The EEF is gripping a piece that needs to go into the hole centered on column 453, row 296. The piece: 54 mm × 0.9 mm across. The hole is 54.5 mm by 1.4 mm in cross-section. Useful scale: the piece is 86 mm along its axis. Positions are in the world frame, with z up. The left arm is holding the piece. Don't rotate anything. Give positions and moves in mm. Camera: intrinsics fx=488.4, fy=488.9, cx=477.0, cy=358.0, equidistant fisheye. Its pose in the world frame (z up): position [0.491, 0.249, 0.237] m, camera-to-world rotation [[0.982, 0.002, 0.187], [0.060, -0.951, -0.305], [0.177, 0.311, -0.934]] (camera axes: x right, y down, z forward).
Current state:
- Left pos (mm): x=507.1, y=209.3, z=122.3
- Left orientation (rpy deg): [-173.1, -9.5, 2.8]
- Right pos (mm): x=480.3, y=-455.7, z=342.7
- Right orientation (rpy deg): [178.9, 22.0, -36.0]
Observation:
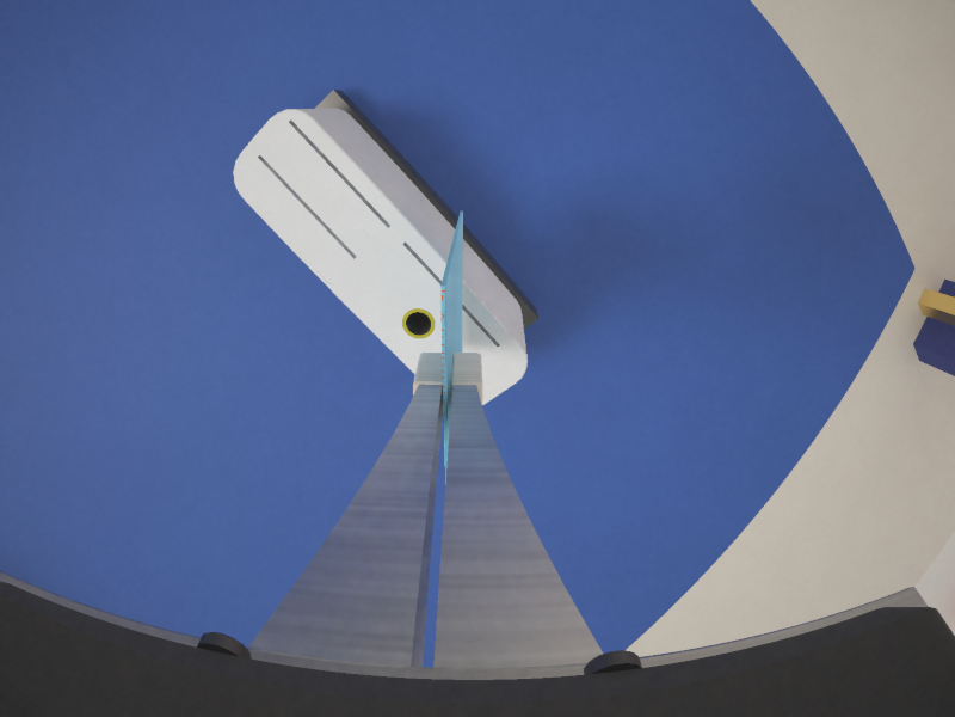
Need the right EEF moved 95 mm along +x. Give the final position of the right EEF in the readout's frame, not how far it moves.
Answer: x=575.3, y=-455.7, z=342.7
